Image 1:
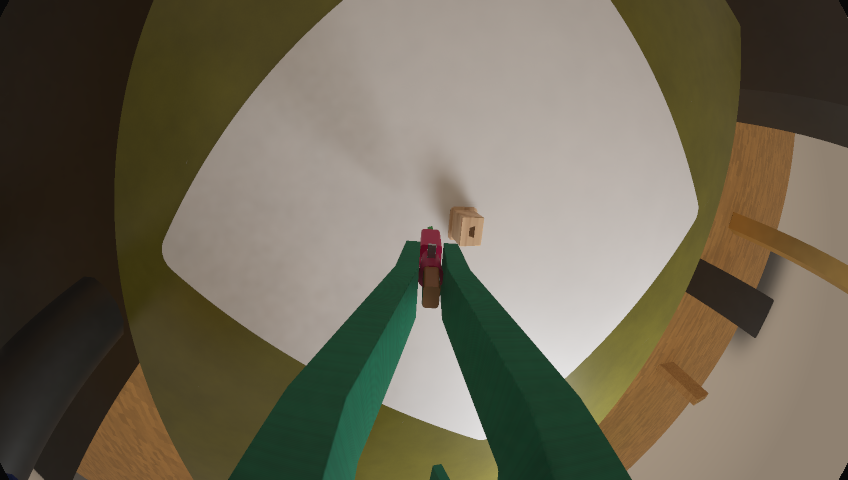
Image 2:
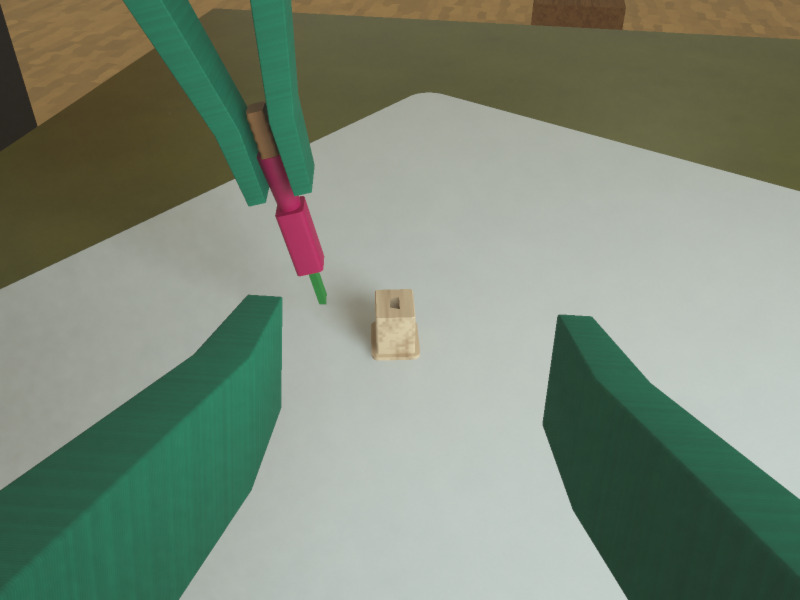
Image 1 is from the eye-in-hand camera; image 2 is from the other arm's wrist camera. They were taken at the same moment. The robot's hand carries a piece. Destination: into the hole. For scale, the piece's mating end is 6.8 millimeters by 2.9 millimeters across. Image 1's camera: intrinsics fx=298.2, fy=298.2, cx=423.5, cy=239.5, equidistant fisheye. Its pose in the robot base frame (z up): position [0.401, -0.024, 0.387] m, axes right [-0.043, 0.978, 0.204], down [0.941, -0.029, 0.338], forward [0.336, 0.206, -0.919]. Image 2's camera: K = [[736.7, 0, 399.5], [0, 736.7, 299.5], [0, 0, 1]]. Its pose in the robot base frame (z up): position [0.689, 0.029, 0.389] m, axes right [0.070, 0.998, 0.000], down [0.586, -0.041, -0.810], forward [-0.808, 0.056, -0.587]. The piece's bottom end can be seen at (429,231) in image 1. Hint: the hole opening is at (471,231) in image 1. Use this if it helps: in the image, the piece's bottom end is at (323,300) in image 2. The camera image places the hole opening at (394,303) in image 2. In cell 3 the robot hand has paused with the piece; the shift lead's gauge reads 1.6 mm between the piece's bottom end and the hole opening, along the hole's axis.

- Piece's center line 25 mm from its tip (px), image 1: (430,245)
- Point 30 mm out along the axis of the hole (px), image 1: (491,249)
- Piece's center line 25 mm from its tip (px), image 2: (304,246)
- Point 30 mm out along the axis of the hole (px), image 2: (394,236)
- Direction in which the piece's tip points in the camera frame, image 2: [0.22, 0.79, 0.57]
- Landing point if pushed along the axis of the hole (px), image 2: (323,303)
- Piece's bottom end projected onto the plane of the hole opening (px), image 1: (429,230)
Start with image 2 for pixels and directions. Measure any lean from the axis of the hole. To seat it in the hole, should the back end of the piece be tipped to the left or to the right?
right
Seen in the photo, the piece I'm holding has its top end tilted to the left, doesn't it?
Yes
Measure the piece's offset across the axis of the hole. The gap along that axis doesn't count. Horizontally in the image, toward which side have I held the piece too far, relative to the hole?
The left.
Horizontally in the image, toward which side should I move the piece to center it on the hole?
The right.
